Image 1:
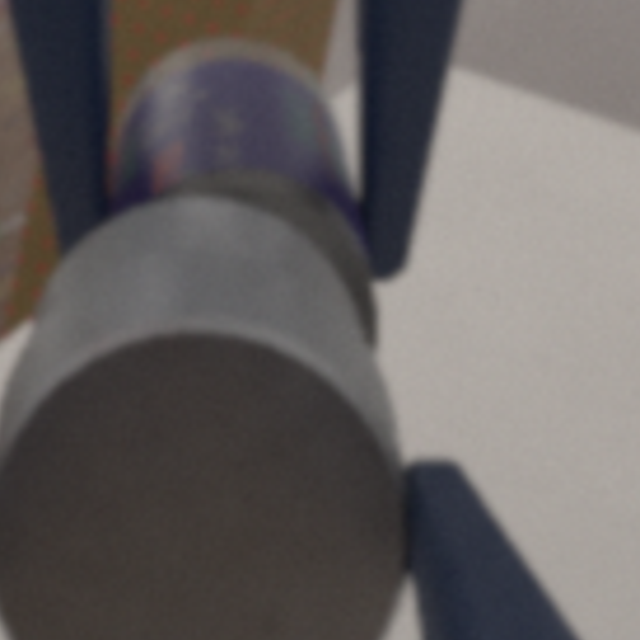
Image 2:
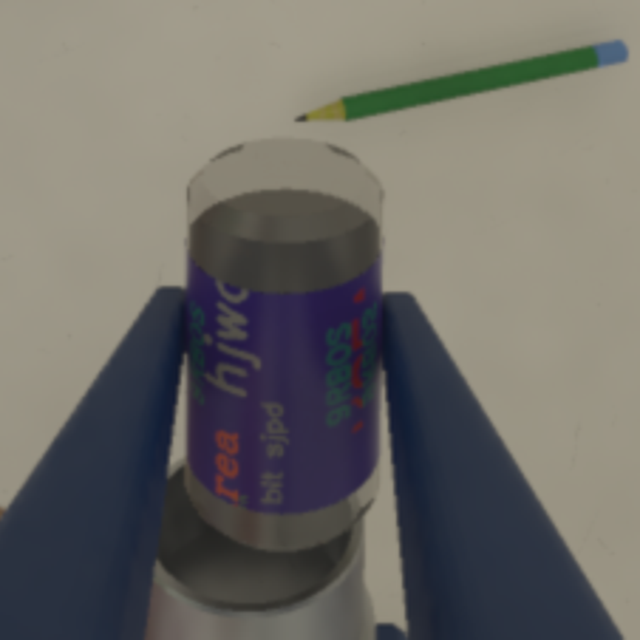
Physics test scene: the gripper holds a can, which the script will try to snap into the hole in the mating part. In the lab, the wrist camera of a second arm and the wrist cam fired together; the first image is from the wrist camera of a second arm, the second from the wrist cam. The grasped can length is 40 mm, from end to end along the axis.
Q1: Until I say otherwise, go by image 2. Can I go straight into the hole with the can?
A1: Not yet. Move the can 4.0 mm left. Then guide it straight in.
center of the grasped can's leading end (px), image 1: (241, 338)
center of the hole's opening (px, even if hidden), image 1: (195, 366)
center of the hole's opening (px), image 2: (250, 517)
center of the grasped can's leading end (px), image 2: (282, 486)
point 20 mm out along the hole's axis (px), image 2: (253, 362)
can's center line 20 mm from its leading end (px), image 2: (284, 330)
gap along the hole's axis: 4.2 mm
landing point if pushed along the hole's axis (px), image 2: (282, 519)
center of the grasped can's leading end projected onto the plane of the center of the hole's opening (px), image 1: (242, 364)
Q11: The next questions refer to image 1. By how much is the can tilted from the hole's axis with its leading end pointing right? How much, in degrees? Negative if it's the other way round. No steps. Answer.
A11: 1
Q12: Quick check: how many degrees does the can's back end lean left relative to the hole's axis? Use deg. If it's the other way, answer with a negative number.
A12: 1
